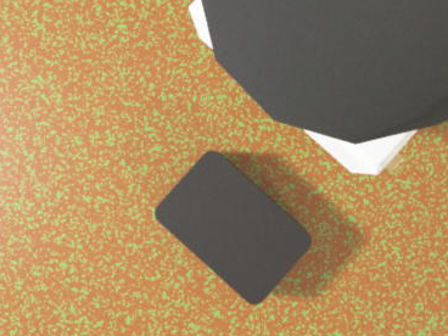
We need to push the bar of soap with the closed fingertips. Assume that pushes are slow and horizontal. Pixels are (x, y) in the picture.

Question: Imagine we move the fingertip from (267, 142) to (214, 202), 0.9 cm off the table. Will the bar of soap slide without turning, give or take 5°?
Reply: No.
